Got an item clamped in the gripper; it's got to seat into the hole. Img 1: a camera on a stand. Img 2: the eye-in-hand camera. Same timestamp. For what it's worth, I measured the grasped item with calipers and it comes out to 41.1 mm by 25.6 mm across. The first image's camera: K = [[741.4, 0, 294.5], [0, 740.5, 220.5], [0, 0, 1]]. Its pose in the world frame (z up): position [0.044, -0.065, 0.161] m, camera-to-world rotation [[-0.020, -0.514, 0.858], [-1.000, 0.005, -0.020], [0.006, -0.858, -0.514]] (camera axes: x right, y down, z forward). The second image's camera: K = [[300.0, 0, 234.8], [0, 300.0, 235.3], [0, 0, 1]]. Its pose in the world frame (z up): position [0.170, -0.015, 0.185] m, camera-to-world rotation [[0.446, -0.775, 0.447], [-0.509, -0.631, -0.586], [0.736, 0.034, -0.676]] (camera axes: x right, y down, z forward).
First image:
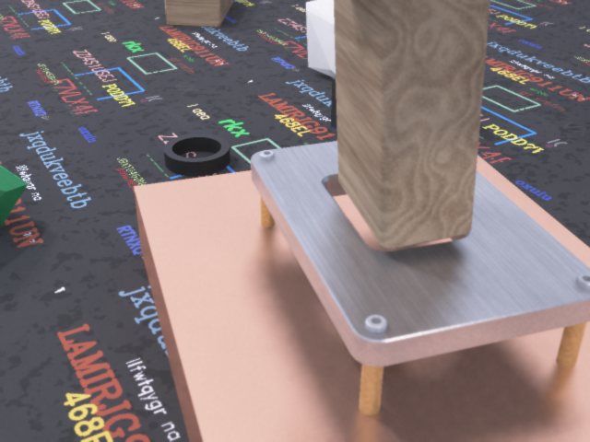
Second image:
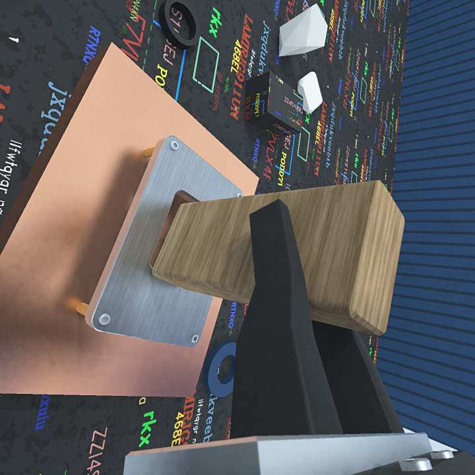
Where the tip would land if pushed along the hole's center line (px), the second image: (181, 246)
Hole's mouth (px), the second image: (184, 236)
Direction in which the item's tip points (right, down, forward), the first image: [0.06, 0.85, 0.53]
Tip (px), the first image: (400, 206)
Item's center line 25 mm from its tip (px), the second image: (214, 248)
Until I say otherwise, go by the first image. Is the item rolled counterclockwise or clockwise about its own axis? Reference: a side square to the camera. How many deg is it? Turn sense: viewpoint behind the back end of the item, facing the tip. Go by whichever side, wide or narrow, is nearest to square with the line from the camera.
22° counterclockwise
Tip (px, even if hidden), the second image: (184, 246)
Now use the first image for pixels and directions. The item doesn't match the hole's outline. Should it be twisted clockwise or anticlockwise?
anticlockwise
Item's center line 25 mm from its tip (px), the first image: (402, 125)
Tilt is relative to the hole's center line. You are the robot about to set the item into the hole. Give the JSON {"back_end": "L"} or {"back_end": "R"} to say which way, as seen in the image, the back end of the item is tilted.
{"back_end": "L"}
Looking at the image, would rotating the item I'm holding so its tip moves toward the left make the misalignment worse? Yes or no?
No
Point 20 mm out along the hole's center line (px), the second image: (209, 238)
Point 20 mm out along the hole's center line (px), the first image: (396, 141)
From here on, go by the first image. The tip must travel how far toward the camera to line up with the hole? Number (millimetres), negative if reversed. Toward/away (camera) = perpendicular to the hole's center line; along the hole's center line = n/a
-4.8
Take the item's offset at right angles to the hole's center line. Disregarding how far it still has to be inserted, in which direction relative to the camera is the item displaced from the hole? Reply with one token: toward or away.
toward
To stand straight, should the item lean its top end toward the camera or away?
away
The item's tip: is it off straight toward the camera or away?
Away, by 2°.
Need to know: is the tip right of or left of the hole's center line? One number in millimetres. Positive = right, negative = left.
2.7
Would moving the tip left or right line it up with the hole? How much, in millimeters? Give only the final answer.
2.7 mm left
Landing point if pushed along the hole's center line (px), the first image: (400, 213)
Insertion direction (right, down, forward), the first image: [-0.01, 0.86, 0.51]
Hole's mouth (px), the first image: (391, 204)
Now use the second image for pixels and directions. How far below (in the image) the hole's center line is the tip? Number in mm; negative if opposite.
5.3
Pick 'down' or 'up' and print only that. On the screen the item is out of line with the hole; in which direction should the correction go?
up
